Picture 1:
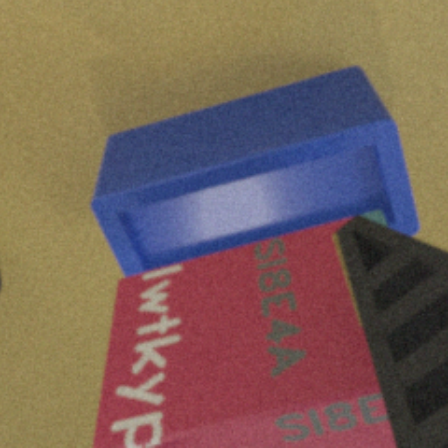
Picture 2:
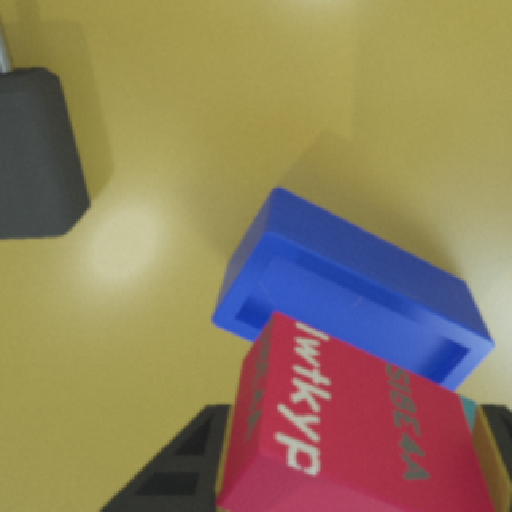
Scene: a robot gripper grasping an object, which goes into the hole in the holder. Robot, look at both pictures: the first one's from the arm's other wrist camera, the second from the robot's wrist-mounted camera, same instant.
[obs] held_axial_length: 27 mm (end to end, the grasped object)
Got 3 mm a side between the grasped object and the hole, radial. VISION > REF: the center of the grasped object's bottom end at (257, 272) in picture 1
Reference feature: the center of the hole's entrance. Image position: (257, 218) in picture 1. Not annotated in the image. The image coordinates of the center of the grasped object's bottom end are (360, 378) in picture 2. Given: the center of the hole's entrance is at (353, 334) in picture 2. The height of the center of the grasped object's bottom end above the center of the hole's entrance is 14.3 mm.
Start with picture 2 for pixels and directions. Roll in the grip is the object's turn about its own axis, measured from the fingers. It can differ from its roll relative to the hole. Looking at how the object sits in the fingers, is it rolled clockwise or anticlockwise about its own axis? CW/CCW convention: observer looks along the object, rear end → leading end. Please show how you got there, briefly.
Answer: Across its leading end, its midline runs from (261, 334) to (453, 419)
Square in the fingers, that would run from (249, 377) to (472, 380)
So it's rolled about 29° clockwise
=> clockwise
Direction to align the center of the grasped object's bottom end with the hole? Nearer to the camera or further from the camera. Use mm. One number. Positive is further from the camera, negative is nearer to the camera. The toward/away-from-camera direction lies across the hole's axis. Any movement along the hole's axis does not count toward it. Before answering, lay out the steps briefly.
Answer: Picture 2: leading end at (360, 378), hole at (353, 334)
Picture 1: leading end at (257, 272), hole at (257, 218)
Let g be the gap along the axis, d the offset away from picture 2's camera, and s the offset to the right in picture 2
s ≈ 0.5 mm
In picture 2 it looks 8.1 mm out along the axis: 0.69 g + 0.72 d = 8.1
In picture 1 it looks -1.3 mm across the axis (right is positive): 0.71 d + 0.71 s = -1.3
Solving: g = 14.2 mm, d = -2.3 mm
=> 2.3
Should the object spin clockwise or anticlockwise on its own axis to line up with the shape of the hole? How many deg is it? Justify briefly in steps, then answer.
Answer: Across its leading end, its midline runs from (261, 334) to (453, 419)
Matched to the hole, that would run from (261, 334) to (452, 420)
So it's rolled about 1° anticlockwise
=> clockwise, 1°
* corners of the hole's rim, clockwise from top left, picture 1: (116, 213), (376, 143), (396, 223), (151, 286)
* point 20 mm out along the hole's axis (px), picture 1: (271, 310)
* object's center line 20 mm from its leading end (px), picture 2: (371, 485)
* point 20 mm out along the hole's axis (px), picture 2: (361, 414)
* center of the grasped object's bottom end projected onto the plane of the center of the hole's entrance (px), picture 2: (355, 325)
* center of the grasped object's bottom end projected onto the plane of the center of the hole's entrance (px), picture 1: (249, 211)
